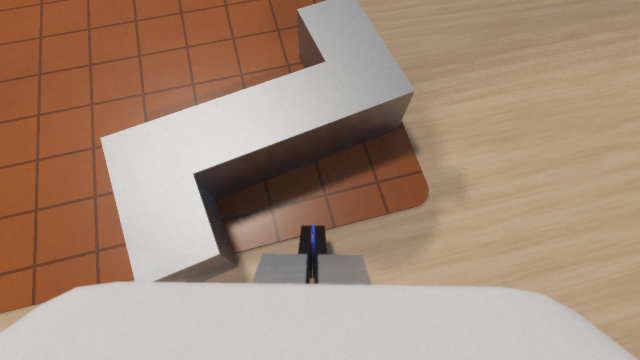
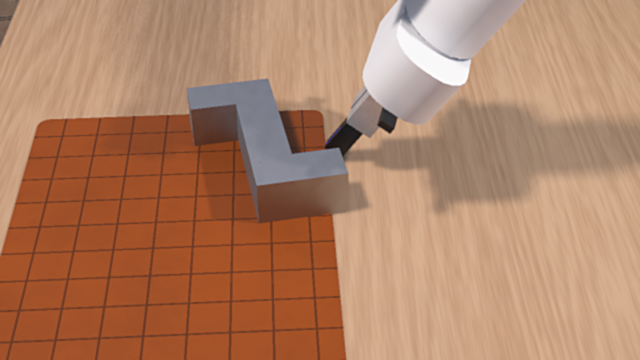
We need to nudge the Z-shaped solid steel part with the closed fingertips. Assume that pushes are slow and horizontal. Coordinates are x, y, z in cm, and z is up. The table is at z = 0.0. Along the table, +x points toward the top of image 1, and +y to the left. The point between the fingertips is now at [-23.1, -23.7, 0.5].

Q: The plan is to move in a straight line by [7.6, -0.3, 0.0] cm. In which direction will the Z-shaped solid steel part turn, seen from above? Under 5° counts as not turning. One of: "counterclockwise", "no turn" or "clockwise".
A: counterclockwise
